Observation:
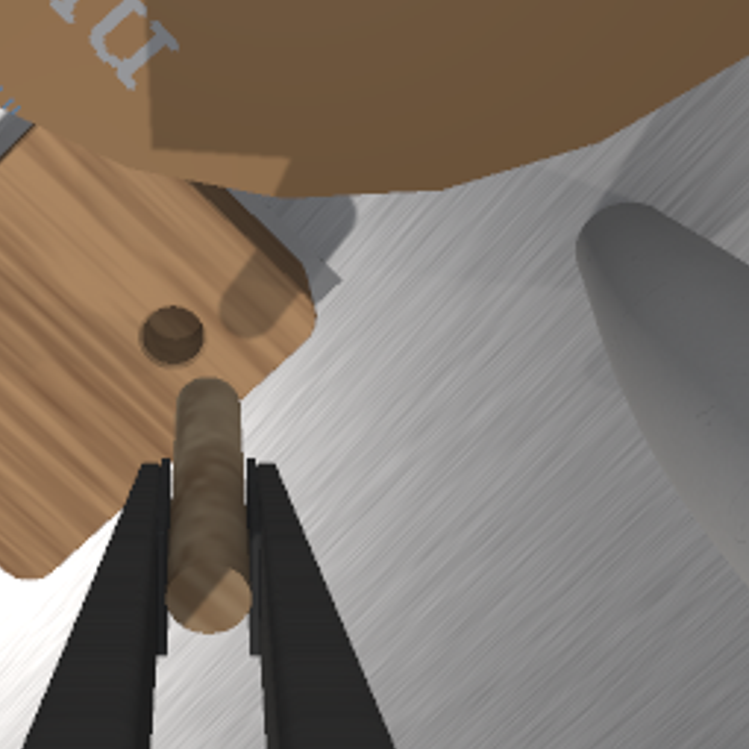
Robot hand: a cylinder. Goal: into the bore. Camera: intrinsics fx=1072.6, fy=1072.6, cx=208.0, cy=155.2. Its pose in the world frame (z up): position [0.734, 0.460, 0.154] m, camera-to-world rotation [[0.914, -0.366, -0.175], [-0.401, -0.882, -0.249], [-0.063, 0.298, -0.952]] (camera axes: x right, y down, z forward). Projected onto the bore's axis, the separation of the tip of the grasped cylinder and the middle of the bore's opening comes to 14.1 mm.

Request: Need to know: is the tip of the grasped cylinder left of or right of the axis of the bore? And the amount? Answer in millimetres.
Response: Right, 6.1 mm

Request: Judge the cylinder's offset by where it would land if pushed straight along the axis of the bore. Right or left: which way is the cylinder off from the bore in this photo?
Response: It's off to the right.

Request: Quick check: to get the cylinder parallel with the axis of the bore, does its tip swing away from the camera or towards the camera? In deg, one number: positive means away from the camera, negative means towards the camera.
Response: 4

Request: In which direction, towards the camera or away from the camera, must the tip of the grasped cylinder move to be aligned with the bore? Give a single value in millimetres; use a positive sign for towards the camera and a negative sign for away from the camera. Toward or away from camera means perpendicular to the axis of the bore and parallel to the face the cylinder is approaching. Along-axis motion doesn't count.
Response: 5.3

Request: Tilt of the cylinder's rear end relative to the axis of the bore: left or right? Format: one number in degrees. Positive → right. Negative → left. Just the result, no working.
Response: 0

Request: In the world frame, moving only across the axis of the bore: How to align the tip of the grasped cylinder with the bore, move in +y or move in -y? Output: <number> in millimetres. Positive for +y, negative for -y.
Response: 7.4

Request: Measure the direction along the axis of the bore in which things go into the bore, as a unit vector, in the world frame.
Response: [-0.08, -0.03, -1.00]

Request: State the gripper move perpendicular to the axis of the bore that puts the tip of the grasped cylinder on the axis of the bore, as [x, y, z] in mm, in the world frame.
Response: [-3.2, 7.4, 0.0]
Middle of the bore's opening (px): (173, 336)
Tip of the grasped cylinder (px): (208, 405)
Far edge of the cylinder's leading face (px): (206, 433)
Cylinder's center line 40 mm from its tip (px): (208, 577)
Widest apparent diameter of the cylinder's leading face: 64 px
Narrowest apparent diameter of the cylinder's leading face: 56 px
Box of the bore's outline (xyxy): [142, 307, 204, 365]
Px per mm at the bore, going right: 5.9
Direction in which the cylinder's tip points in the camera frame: [0.00, -0.30, 0.95]
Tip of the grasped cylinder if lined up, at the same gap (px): (170, 373)
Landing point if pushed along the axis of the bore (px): (208, 366)
